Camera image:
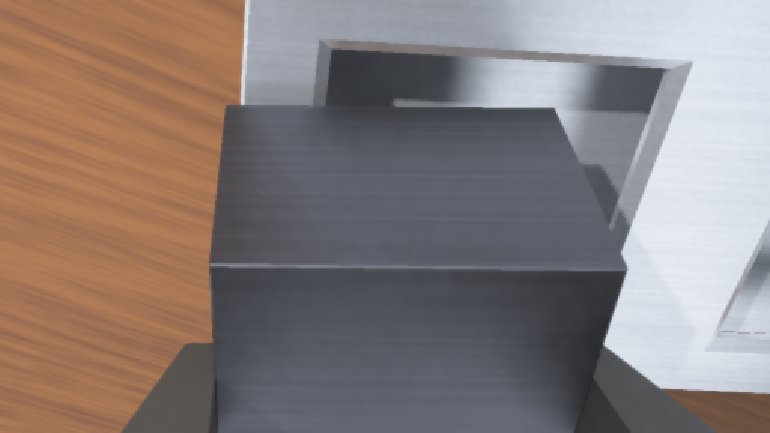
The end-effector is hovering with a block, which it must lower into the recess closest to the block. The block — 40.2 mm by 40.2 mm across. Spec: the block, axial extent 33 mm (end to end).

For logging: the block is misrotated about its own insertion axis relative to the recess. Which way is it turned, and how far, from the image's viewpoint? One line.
counterclockwise 3 degrees

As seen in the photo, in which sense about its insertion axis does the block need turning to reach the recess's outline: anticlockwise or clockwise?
clockwise

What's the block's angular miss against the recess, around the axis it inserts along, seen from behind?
3 degrees counterclockwise

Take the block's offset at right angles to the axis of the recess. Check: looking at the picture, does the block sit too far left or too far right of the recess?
Too far left

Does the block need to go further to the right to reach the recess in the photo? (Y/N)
Y

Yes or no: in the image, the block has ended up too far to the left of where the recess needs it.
Yes
